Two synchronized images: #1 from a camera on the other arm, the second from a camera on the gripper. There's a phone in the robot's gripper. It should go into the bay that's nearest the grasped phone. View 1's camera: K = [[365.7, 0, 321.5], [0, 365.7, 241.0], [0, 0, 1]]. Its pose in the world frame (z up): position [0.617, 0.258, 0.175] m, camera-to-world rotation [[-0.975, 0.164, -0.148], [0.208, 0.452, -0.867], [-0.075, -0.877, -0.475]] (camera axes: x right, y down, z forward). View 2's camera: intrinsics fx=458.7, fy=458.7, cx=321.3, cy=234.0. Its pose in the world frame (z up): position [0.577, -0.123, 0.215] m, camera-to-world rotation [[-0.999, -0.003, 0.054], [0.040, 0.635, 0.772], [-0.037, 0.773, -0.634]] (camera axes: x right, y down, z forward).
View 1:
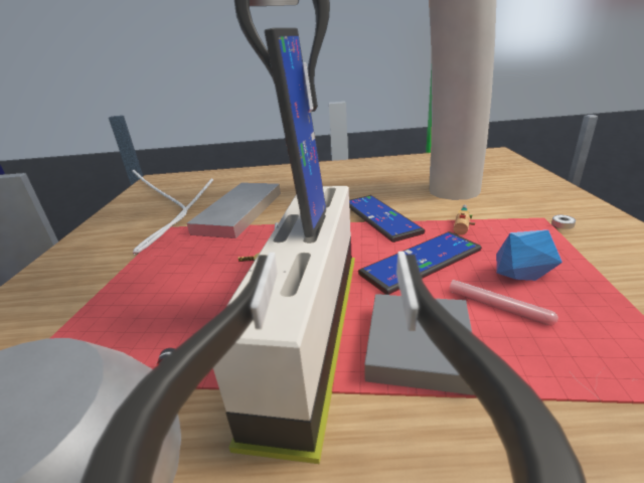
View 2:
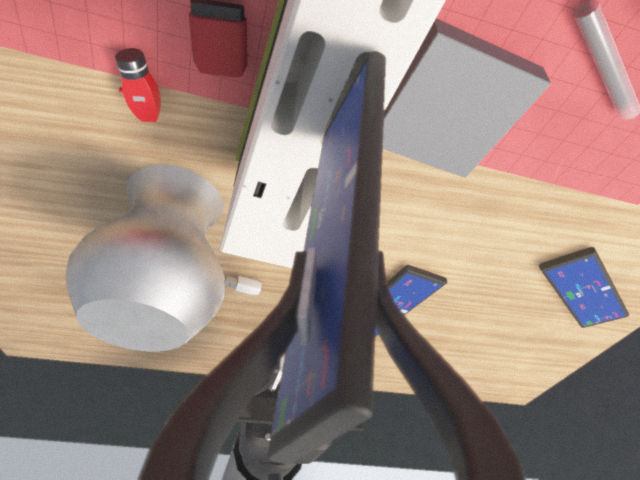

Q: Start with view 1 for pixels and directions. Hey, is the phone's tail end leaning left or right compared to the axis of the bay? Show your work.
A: Tip at (316, 223)
50 mm back along its center line: (305, 163)
If it were straight, that would be at (310, 163)
The difference has a component of 5.1 px left
At about 1.33 px/mm, that's 5.1 / 1.33 = 3.8 mm
Its tail end leans asin(3.8 / 50) = 4° that way, so its tip points right
Final answer: left
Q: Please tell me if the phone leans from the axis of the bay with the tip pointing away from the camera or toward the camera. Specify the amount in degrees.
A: toward, 1°
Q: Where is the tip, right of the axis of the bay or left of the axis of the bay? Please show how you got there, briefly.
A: Tip at (316, 223), bay at (315, 227)
Gap along the axis ≈ 2.0 mm
Pushed straight in, it lands at (316, 225)
Its miss has a component of 1.5 px right
Scale that way ≈ 1.23 px/mm
Offset = 1.5 / 1.23 = 1.2 mm
Final answer: right
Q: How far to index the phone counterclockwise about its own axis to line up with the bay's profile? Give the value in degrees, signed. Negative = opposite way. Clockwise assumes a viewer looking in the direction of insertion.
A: +4
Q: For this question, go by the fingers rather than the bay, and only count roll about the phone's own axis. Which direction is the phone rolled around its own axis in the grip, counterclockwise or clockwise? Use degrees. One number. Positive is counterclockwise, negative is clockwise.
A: -27
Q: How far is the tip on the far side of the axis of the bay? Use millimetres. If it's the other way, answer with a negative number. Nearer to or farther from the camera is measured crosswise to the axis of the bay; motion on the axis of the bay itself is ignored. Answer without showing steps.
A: +3.9
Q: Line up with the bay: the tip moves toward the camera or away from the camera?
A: toward
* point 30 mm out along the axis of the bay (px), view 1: (311, 192)
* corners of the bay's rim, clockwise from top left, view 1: (314, 214), (326, 214), (315, 243), (301, 243)
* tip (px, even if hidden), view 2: (352, 101)
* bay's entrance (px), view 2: (348, 105)
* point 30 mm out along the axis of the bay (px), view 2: (348, 150)
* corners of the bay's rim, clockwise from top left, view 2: (360, 48), (385, 57), (337, 151), (317, 145)
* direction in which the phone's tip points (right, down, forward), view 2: [0.11, -0.76, 0.65]
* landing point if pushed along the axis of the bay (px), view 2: (352, 98)
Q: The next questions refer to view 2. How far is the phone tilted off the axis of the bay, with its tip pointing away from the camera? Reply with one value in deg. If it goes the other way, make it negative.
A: +1
